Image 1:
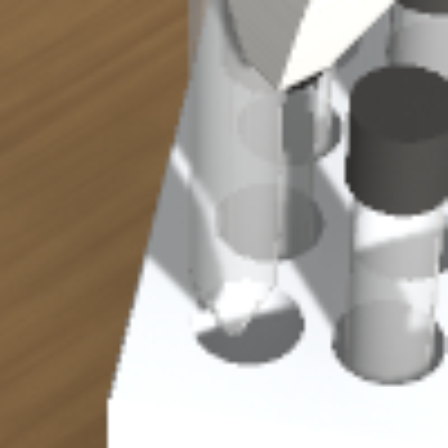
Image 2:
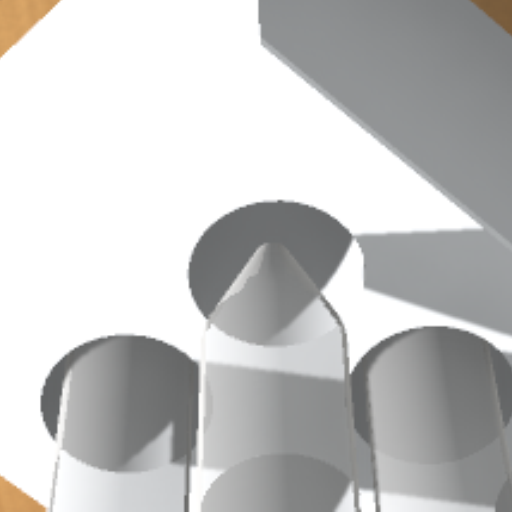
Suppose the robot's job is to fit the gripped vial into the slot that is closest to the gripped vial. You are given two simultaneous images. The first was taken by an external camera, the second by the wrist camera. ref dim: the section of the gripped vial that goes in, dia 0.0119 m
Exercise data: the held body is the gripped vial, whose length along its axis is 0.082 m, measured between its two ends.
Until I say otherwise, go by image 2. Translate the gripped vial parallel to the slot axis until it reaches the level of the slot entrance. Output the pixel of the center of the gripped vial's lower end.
(271, 247)
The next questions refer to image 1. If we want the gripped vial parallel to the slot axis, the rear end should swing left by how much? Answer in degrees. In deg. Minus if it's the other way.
0
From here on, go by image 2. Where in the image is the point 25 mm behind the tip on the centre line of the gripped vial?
(277, 484)
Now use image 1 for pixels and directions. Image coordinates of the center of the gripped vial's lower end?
(232, 327)
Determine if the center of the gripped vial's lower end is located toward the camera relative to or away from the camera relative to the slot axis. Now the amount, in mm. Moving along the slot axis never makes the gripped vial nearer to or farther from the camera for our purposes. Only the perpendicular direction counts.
Toward, 2.0 mm
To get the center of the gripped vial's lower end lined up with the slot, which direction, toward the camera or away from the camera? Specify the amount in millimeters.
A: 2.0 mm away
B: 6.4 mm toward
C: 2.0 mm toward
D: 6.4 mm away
A
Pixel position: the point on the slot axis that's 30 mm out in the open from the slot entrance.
(251, 169)
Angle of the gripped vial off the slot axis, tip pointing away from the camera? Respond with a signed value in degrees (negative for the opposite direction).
0
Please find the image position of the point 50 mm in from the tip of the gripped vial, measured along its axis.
(237, 62)
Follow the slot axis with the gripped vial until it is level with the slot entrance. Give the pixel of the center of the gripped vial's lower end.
(232, 332)
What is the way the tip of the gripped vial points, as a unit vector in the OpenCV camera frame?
[0.05, 0.74, 0.67]
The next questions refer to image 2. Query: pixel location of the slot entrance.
(276, 274)
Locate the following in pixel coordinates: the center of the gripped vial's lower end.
(272, 256)
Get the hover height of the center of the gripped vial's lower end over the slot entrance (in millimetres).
1.1 mm
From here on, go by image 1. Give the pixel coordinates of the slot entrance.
(247, 322)
